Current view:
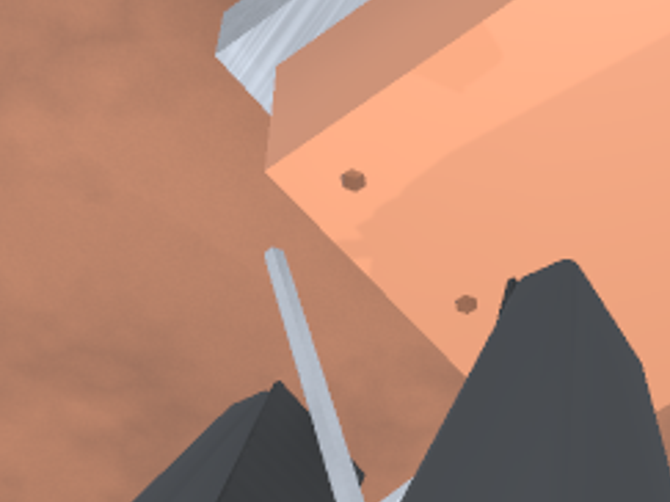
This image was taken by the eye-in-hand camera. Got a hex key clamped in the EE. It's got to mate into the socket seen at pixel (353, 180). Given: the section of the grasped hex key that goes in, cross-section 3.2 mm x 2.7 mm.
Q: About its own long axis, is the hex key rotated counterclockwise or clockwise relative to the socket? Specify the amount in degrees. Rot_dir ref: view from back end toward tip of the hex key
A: Can't tell exactly from this view: somewhere between 16° clockwise and 16° counterclockwise. A closer look or another angle would help.

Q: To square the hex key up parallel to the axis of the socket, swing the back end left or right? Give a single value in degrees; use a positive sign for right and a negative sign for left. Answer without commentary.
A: -10

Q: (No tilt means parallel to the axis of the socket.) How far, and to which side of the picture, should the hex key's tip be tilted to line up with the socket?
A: 10° to the right

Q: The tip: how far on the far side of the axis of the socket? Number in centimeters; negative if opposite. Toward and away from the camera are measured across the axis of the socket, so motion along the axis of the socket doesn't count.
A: 1.4

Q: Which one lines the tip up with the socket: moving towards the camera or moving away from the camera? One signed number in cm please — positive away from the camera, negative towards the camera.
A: -1.4

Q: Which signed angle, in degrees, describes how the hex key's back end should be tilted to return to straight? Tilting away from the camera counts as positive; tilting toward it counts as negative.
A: +9°

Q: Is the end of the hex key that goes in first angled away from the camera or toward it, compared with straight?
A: away
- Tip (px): [274, 256]
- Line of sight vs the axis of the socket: 30°
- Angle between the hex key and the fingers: 26°

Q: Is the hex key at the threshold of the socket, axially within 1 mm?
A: Yes
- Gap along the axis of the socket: 0.0 cm
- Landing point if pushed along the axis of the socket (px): [274, 254]
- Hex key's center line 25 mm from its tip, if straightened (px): [264, 363]
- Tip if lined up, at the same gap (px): [353, 182]
